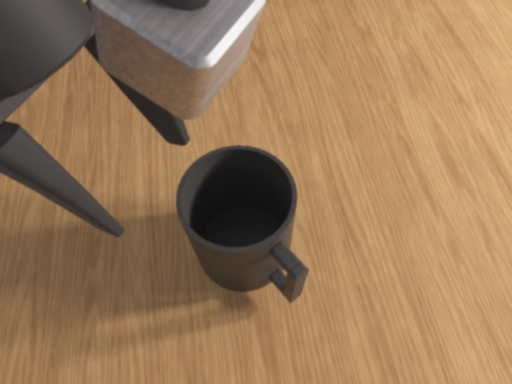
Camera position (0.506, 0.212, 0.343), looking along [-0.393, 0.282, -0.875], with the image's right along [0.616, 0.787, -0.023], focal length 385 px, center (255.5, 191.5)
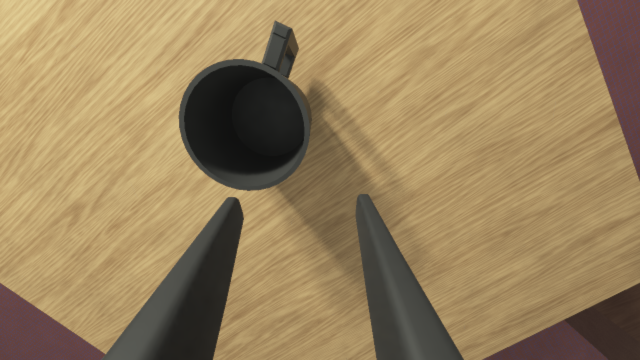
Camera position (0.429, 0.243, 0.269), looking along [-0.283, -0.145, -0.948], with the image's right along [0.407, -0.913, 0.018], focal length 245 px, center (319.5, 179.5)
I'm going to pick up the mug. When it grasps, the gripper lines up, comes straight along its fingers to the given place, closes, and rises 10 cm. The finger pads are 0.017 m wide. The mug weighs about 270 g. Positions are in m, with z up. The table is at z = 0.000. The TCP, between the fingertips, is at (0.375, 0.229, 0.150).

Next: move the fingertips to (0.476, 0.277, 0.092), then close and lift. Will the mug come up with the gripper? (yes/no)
no

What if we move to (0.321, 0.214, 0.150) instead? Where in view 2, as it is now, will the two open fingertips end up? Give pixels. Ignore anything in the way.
(236, 291) and (337, 288)

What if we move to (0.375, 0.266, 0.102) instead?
(209, 158) and (297, 156)
